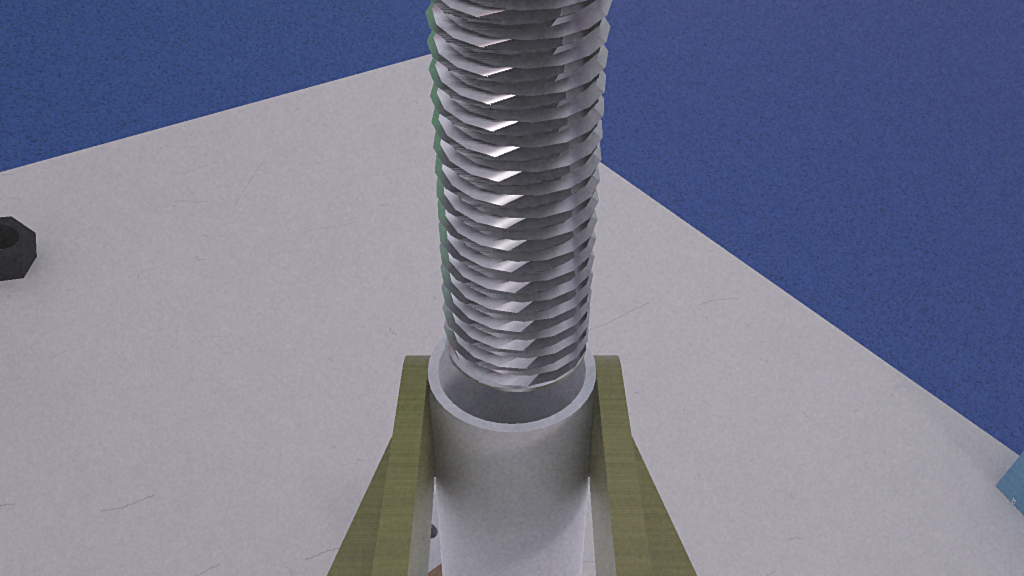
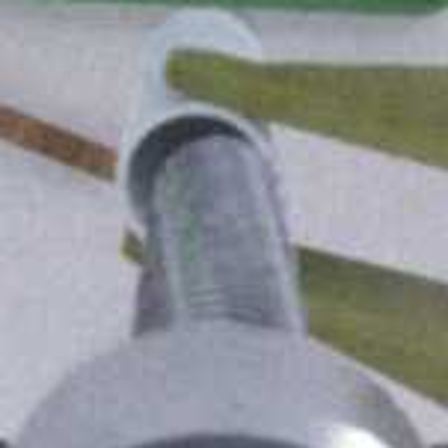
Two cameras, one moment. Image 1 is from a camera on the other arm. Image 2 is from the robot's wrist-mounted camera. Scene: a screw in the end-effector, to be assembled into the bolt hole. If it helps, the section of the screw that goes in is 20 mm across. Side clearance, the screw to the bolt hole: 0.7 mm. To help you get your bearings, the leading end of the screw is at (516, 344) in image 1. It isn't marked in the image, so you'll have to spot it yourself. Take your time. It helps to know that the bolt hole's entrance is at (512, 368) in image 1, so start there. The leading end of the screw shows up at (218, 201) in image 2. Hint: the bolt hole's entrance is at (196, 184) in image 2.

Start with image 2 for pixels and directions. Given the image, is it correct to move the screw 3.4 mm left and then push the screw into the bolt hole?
Yes. It's already straight, so go ahead.
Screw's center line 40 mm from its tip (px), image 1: (518, 88)
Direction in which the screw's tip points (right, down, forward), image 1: [0.00, 0.76, 0.65]
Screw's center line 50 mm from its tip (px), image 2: (218, 328)
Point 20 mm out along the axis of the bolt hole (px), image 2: (194, 225)
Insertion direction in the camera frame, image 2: [0.00, -0.41, 0.91]
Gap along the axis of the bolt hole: 8.1 mm
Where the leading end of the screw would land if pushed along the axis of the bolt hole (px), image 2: (218, 185)
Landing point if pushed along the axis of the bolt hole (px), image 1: (516, 384)
